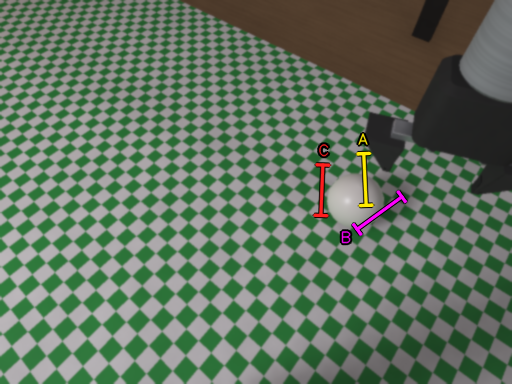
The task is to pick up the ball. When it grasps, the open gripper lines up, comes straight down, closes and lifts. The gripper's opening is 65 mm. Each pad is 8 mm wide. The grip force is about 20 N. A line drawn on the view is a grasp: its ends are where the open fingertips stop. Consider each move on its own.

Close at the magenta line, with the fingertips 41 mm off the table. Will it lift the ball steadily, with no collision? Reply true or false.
false

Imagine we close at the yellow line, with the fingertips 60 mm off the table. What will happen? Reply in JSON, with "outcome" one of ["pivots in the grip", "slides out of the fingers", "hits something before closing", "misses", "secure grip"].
{"outcome": "misses"}
